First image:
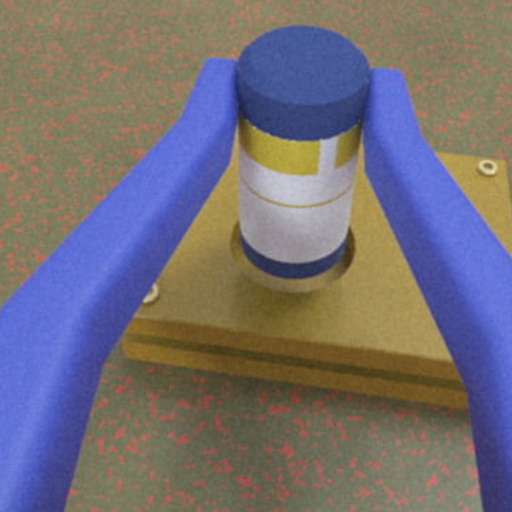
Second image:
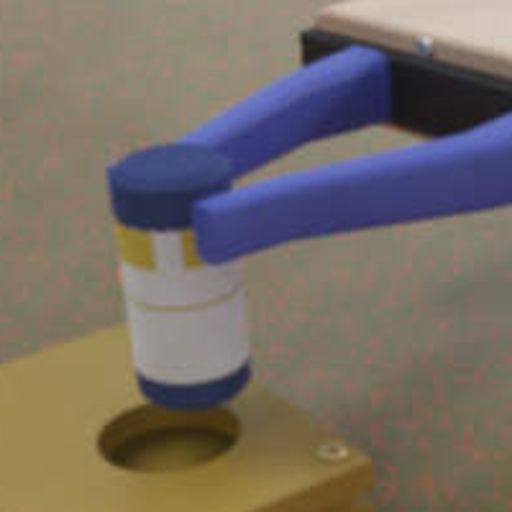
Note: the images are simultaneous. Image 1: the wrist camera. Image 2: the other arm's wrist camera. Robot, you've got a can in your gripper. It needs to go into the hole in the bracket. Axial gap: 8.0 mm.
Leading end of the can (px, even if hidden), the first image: [292, 243]
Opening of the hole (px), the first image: [293, 241]
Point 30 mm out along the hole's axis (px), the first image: [299, 146]
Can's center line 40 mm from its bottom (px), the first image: [301, 99]
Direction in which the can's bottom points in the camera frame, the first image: [-0.04, 0.74, 0.68]
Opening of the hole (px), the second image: [169, 434]
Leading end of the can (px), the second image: [195, 387]
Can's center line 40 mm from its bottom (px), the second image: [174, 207]
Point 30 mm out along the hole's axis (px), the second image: [152, 303]
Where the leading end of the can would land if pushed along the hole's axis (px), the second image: [199, 421]
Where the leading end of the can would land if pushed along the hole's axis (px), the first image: [291, 266]
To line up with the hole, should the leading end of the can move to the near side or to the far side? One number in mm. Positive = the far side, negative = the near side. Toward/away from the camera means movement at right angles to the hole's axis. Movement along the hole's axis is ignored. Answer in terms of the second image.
-4
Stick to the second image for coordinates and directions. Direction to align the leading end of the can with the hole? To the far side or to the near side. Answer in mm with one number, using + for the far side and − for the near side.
-4
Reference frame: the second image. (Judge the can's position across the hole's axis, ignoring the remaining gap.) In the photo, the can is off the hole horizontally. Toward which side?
The right side
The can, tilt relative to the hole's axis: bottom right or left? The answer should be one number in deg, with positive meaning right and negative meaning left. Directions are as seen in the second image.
0
